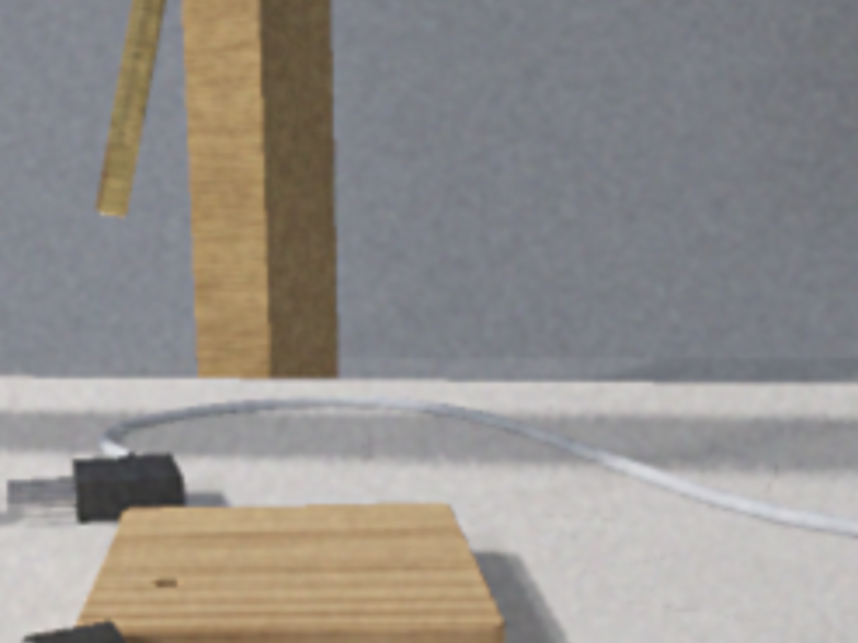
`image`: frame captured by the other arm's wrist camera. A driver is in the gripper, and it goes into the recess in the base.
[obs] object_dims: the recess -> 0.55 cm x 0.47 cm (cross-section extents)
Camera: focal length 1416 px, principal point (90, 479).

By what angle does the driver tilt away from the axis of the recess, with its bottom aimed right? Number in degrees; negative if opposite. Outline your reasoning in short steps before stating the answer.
Bottom at (110, 213)
20 mm back along its center line: (135, 77)
If it were straight, that would be at (103, 75)
The difference has a component of 32.1 px right
At about 6.85 px/mm, that's 32.1 / 6.85 = 4.7 mm
Its tail end leans asin(4.7 / 20) = 14° that way, so its bottom points left
=> -14
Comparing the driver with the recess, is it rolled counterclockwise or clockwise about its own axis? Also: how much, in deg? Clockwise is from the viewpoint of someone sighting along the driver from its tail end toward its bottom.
Hard to tell from this view: probably between 10° clockwise and 39° counterclockwise. I'd look again from closer, or from another side.
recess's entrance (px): (167, 582)
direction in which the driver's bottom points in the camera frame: [-0.18, 0.95, 0.27]
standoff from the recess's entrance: 57.7 mm
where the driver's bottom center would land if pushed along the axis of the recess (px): (130, 583)
